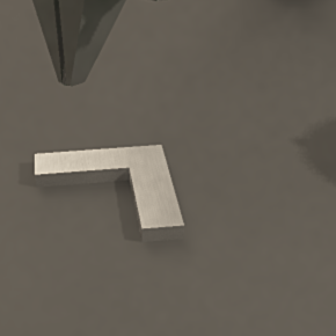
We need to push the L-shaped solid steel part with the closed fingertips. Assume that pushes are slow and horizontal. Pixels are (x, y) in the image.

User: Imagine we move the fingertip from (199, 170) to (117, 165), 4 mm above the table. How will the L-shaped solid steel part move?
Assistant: It slides, and turns counterclockwise by about 30° (seen from above).
